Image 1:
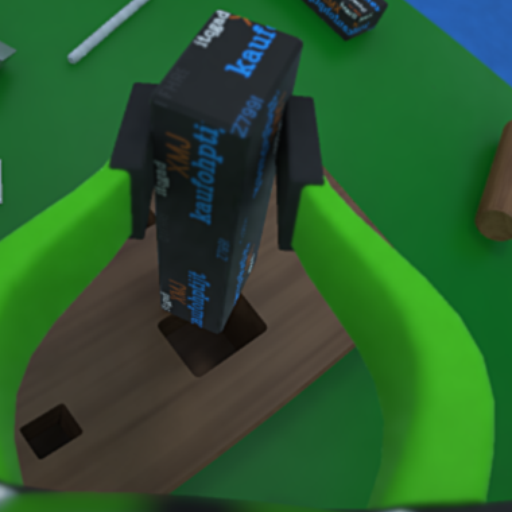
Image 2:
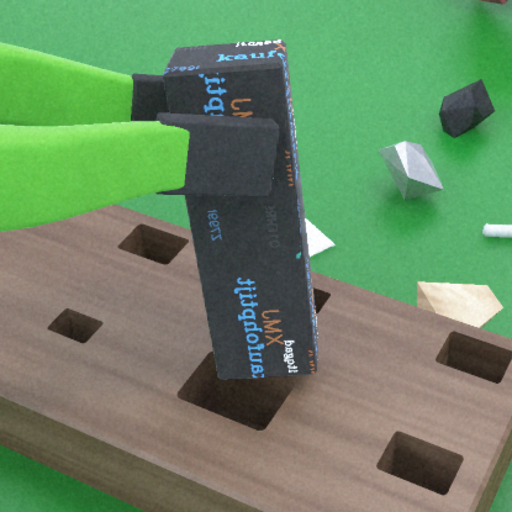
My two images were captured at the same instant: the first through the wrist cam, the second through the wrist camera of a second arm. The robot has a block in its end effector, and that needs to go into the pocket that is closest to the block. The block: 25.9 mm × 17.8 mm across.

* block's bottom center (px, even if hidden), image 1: (209, 283)
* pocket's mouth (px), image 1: (213, 326)
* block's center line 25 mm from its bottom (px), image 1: (213, 238)
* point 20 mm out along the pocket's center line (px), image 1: (235, 298)
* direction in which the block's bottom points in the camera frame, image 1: [-0.11, 0.59, 0.80]
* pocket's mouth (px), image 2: (236, 389)
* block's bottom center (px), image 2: (269, 358)
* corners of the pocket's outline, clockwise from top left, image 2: (211, 349), (297, 382), (262, 432), (174, 396)
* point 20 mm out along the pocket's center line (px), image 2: (230, 337)
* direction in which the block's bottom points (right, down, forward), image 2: [0.08, 0.84, 0.53]
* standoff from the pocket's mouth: 4 mm
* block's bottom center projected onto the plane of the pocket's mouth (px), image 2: (270, 369)
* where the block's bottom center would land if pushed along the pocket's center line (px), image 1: (205, 290)
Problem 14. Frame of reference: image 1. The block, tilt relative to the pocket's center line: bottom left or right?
right
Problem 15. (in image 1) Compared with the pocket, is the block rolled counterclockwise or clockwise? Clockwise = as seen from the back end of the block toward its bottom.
counterclockwise
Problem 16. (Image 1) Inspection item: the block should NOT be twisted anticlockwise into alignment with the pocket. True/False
True
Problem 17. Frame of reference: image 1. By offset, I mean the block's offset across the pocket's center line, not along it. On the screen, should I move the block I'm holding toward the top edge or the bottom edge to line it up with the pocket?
bottom
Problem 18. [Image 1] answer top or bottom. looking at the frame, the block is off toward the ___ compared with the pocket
top
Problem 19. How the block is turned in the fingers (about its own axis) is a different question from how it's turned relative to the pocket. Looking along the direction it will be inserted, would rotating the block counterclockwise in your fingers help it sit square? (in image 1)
Yes
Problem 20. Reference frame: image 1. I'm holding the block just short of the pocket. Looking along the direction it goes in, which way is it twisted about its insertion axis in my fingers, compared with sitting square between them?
Clockwise
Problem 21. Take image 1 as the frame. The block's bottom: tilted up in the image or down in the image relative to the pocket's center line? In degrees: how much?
0°
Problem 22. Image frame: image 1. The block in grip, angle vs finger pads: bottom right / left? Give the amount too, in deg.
0°
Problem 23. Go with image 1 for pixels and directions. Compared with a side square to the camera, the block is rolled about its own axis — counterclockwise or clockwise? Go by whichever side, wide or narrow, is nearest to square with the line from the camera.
clockwise
